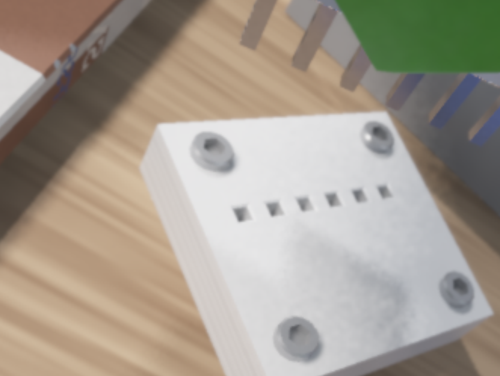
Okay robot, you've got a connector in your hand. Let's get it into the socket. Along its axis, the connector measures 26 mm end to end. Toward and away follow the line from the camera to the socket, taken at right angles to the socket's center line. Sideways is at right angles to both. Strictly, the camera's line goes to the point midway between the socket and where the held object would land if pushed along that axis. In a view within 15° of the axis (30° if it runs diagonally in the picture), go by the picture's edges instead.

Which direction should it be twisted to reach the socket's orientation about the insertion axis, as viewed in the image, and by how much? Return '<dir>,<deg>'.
counterclockwise,33

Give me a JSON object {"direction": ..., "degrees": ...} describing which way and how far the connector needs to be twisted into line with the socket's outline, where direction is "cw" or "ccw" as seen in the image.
{"direction": "ccw", "degrees": 33}

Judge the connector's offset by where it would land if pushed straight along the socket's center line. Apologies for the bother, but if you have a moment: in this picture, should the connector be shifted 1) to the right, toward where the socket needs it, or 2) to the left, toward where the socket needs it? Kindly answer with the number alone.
1

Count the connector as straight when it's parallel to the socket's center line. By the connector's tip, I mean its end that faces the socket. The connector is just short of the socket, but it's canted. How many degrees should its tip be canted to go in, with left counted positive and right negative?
+2°

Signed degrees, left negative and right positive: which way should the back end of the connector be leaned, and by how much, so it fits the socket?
+2°

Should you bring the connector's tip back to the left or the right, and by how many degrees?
The left, 2°

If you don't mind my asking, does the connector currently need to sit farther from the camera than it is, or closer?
farther
